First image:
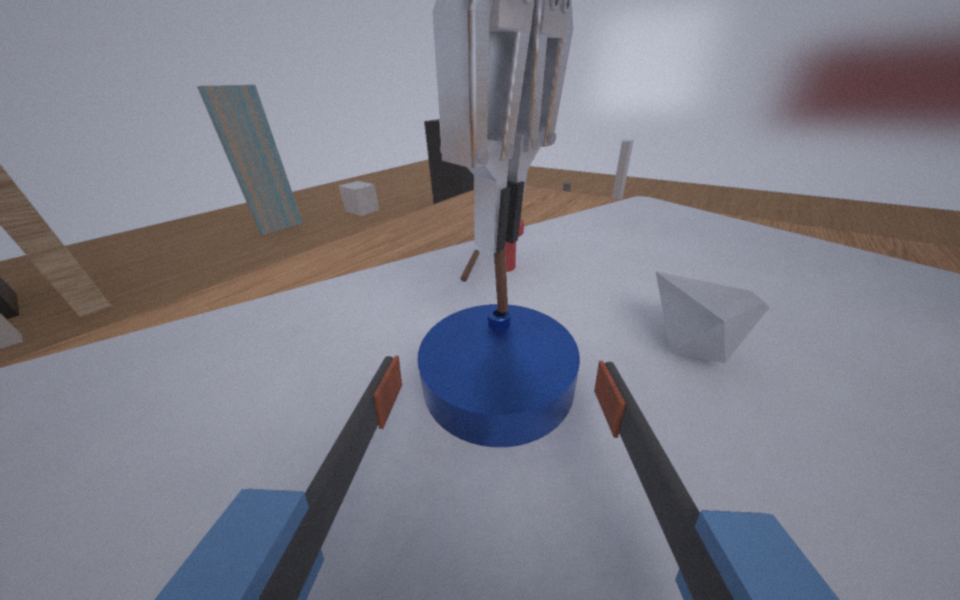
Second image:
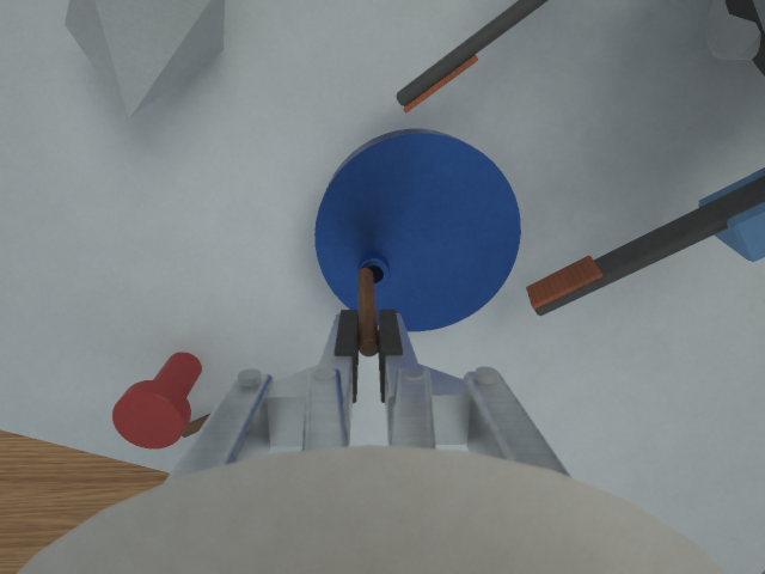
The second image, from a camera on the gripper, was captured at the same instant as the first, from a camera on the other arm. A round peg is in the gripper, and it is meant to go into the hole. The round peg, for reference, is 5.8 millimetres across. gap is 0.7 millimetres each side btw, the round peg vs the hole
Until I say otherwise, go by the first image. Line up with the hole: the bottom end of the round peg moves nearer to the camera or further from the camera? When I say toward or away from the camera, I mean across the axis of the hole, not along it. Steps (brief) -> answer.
The first image: leading end at (502, 309), hole at (499, 313)
The second image: leading end at (365, 274), hole at (374, 274)
Let g be the gap along the axis, d the offset away from the first image's camera, and s the offset to the right in the first image
s ≈ 2.0 mm
In the first image it looks 1.7 mm out along the axis: 0.82 g + 0.58 d = 1.7
In the second image it looks -3.3 mm across the axis (right is positive): -0.83 d - 0.55 s = -3.3
Solving: g = 0.2 mm, d = 2.7 mm
Answer: Nearer
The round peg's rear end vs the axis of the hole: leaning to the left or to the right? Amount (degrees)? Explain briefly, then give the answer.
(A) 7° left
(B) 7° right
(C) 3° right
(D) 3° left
Leading end at (502, 309)
30 mm back along its center line: (499, 258)
If it were straight, that would be at (502, 258)
The difference has a component of 3.0 px to the left
At about 2.08 px/mm, that's 3.0 / 2.08 = 1.4 mm
Its rear end leans asin(1.4 / 30) = 3° that way, so its leading end points to the right
Answer: D
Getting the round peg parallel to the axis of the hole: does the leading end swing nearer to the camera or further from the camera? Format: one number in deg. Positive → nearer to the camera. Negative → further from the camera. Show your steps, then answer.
Leading end at (502, 309)
30 mm back along its center line: (499, 258)
If it were straight, that would be at (502, 258)
The difference has a component of 0.1 px further from the camera
At about 0.92 px/mm, that's 0.1 / 0.92 = 0.1 mm
Its rear end leans asin(0.1 / 30) = 0° that way
Answer: 0
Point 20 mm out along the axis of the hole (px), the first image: (498, 279)
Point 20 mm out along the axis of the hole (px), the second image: (375, 296)
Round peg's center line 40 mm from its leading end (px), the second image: (368, 330)
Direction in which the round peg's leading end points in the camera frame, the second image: [-0.04, -0.41, 0.91]
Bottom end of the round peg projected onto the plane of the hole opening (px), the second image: (365, 274)
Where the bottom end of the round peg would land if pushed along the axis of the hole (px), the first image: (502, 310)
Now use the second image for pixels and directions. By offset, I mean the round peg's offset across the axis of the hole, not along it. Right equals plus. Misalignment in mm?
-3.3 mm
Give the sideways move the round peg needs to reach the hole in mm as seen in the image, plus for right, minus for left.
+3.3 mm
